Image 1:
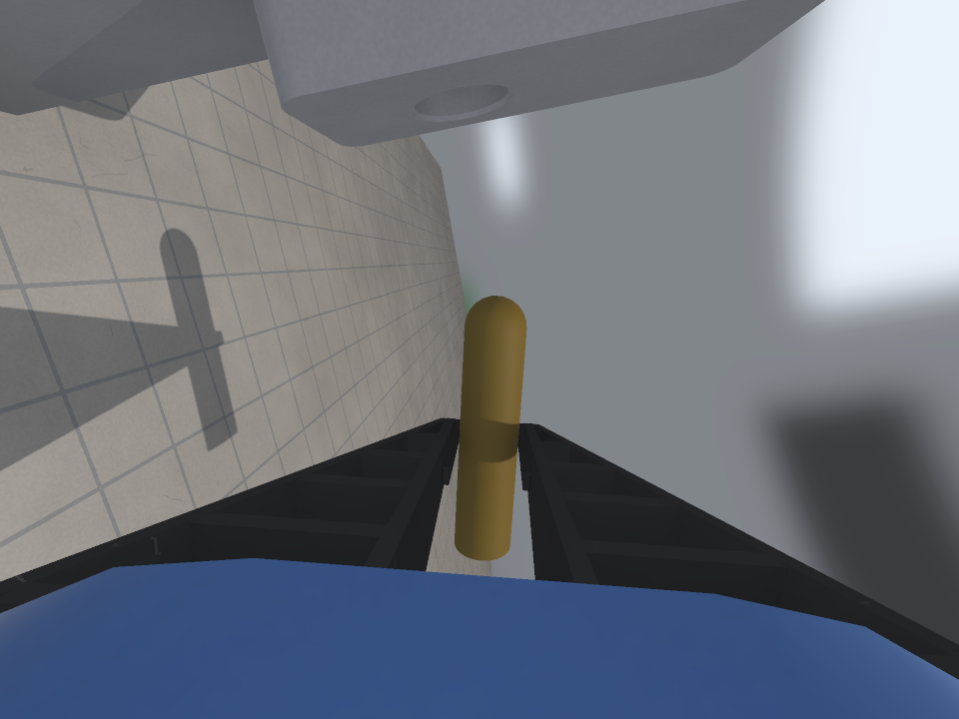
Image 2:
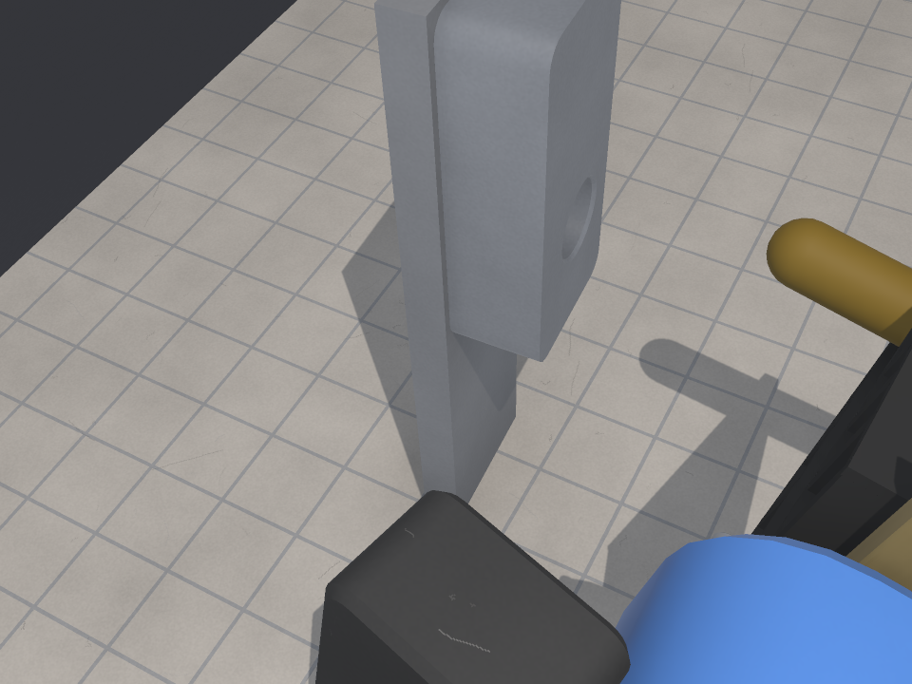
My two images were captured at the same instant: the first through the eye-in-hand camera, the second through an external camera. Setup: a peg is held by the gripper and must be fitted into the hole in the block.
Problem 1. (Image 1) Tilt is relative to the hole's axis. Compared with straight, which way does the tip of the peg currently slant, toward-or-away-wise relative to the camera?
Away from the camera

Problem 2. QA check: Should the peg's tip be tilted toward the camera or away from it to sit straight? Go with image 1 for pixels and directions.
The tip should be tilted 3° toward the camera.

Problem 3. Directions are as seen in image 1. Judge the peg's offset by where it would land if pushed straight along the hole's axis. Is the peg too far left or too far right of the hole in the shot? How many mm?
Right, 0.9 mm

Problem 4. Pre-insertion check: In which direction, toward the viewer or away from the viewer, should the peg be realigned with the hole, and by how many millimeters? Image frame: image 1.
Toward the viewer, 10.5 mm

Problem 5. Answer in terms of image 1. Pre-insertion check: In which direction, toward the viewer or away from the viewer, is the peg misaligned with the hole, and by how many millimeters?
Away from the viewer, 10.5 mm

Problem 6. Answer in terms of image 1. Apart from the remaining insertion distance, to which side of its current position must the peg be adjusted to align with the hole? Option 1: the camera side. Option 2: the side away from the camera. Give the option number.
1

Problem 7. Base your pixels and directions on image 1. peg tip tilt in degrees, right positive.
13

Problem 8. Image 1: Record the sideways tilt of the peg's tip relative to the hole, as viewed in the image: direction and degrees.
Right, 13°
